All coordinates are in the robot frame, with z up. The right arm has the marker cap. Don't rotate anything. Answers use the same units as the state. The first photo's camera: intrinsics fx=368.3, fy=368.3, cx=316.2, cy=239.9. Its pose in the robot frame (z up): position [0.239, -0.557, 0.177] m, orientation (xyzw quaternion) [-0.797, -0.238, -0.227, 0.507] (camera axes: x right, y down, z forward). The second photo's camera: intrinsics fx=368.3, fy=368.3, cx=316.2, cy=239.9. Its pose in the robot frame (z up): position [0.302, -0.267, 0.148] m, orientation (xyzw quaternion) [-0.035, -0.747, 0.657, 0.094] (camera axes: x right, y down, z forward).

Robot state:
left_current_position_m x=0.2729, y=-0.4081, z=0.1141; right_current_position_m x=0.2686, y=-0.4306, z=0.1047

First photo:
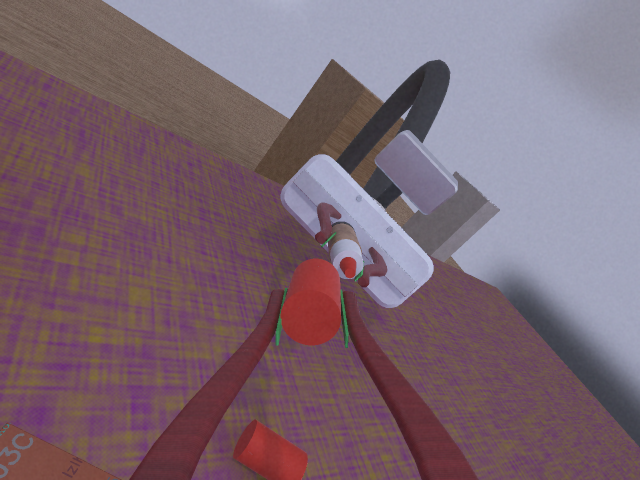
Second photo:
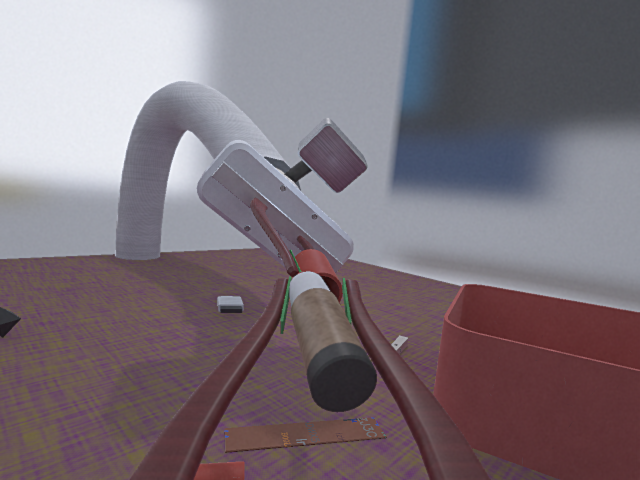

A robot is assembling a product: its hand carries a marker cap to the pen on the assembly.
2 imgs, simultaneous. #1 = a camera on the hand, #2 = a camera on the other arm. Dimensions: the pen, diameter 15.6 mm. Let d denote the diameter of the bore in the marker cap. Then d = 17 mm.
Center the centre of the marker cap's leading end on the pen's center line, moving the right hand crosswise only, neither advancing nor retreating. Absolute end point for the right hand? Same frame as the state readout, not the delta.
x=0.2791, y=-0.4283, z=0.1147
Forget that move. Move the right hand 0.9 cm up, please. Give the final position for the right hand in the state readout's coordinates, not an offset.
x=0.2686, y=-0.4306, z=0.1137
